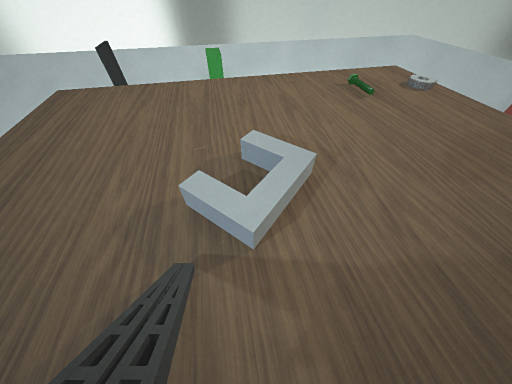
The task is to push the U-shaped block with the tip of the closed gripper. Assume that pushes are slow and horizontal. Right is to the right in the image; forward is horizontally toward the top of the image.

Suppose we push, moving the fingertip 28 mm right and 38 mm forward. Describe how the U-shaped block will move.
It slides along with almost no turn.

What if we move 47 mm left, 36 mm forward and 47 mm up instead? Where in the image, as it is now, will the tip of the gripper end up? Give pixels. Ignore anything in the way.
(75, 151)

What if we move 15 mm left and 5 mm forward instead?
(159, 256)
